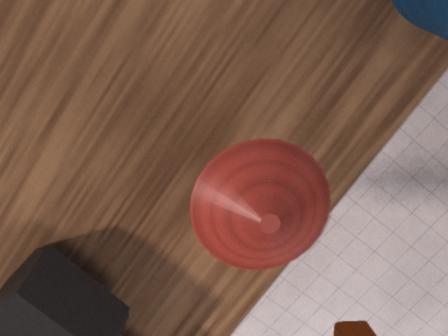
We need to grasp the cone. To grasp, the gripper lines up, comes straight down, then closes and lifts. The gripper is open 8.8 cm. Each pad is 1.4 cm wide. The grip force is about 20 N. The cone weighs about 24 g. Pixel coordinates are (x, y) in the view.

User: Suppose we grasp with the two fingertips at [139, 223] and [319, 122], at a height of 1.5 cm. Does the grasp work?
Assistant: No
